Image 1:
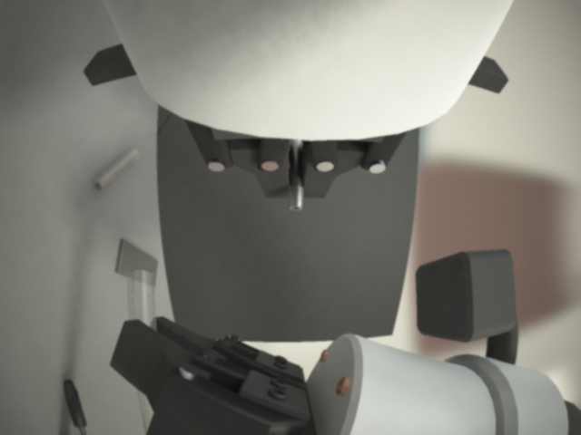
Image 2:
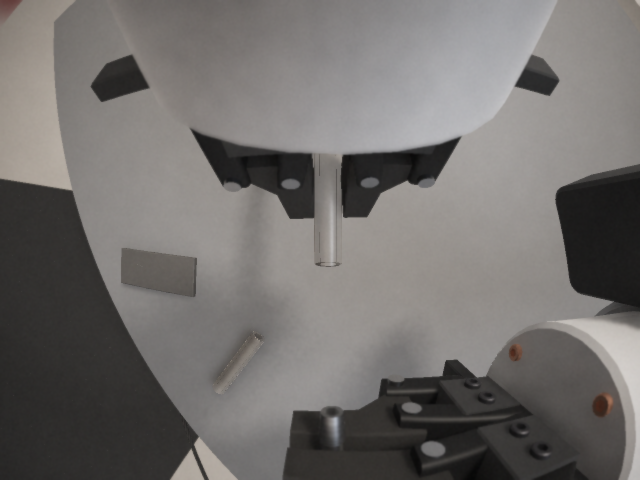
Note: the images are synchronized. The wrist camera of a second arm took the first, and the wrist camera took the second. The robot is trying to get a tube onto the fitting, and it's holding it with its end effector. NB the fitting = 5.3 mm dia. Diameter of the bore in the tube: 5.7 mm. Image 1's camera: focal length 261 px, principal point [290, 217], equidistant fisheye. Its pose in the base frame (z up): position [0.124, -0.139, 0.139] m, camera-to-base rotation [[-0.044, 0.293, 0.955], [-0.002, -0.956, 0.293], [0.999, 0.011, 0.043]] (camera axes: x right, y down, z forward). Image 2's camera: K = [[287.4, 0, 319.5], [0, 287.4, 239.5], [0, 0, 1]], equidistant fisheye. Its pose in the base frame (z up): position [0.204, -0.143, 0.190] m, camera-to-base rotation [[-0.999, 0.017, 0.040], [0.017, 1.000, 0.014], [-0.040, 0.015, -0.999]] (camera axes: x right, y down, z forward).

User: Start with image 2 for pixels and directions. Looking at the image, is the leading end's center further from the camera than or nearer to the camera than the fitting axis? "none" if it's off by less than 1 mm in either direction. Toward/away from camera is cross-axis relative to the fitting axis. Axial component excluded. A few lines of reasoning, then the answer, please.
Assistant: Image 2: leading end at [328, 264], fitting at [331, 411]
Image 1: leading end at [140, 271], fitting at [295, 208]
Let g be the gap along the axis, d the offset away from image 2's camera, and s the offset to the right in image 2
s ≈ -0.5 mm
In image 2 it looks 48.6 mm out along the axis: 0.82 g + 0.57 d = 48.6
In image 1 it looks -52.3 mm across the axis (right is positive): -1.0 d + 0.05 s = -52.3
Solving: g = 22.9 mm, d = 52.3 mm
Final answer: Further
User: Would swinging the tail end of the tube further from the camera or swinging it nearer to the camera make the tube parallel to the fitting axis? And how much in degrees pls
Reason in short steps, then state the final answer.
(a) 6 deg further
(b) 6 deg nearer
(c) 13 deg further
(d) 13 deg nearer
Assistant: If it were straight, the tube would be seen about 85° from end-on
It's seen about 79° from end-on
Its tail end leans 85 - 79 = 6° nearer to the camera, so its leading end points further from the camera
Final answer: a
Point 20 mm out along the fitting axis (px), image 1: [295, 269]
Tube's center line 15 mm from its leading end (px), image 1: [141, 315]
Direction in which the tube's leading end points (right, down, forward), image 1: [-0.10, -0.95, 0.30]
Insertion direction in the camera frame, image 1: [0.00, -0.96, 0.29]
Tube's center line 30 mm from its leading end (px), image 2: [327, 176]
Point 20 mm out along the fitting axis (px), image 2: [331, 310]
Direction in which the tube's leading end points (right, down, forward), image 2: [0.01, 0.99, 0.11]
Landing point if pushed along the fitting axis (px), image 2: [329, 327]
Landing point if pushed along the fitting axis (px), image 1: [148, 207]
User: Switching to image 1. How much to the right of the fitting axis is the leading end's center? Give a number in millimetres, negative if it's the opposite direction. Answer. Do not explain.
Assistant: -50.4
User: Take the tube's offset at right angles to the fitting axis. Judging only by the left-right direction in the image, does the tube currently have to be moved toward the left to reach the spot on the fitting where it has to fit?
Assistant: No
